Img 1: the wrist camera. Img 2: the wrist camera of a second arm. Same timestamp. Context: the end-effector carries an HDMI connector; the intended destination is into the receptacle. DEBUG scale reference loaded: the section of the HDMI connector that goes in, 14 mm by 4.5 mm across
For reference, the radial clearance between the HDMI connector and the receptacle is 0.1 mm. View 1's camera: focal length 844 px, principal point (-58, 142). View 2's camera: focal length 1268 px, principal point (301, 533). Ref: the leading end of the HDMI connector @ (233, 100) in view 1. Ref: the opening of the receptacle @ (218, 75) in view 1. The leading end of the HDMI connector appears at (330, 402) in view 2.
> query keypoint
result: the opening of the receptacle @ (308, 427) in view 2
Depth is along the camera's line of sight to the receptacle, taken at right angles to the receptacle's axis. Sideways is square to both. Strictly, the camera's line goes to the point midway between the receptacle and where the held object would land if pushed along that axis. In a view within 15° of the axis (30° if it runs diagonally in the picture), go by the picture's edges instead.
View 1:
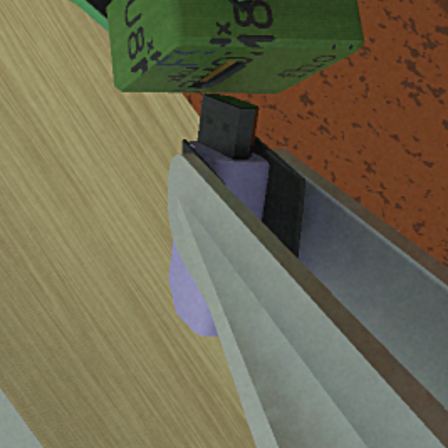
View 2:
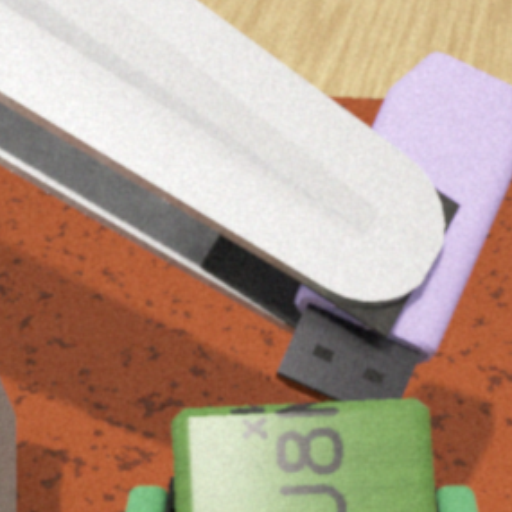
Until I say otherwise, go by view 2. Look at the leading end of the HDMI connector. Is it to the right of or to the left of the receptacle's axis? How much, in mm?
2.6 mm right

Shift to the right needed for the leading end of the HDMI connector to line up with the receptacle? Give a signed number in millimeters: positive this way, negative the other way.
-2.6

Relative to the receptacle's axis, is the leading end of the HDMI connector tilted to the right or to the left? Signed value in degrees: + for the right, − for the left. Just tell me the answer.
-27

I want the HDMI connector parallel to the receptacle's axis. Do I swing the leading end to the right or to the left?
right

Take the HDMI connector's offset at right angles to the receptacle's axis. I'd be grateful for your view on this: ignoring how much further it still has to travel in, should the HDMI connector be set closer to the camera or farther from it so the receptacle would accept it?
closer

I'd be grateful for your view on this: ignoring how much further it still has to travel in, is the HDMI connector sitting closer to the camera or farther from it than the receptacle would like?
farther

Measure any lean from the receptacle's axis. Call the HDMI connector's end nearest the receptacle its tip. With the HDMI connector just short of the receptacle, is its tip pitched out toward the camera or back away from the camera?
Out toward the camera
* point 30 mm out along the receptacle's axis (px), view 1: (241, 252)
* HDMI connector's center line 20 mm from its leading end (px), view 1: (218, 210)
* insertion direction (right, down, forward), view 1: [-0.04, -0.97, 0.24]
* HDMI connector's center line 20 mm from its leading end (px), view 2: (400, 246)
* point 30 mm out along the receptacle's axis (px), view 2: (292, 164)
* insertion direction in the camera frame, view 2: [0.06, 0.99, -0.09]
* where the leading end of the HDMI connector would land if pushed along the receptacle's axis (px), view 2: (332, 432)
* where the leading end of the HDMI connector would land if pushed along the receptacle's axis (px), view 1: (230, 81)
